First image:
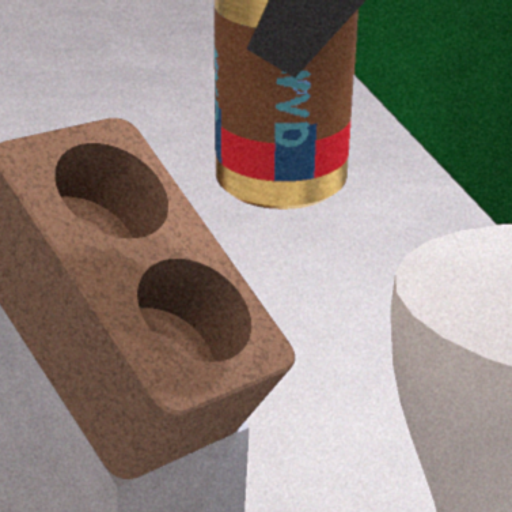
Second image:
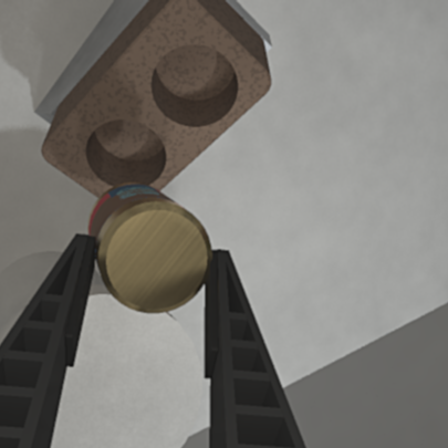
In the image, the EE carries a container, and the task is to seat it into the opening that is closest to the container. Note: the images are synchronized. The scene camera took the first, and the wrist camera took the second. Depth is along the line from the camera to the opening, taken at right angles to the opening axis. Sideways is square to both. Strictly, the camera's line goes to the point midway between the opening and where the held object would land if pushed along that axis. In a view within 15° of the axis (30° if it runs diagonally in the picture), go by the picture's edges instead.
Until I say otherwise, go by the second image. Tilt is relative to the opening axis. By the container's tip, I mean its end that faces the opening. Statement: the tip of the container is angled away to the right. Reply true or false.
false
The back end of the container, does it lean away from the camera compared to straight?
No
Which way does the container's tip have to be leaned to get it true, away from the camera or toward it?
Toward
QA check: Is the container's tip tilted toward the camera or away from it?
The tip is tilted 30° away from the camera.
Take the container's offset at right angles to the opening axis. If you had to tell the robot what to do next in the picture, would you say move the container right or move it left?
I'd say move it left.
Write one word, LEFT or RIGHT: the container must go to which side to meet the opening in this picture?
LEFT
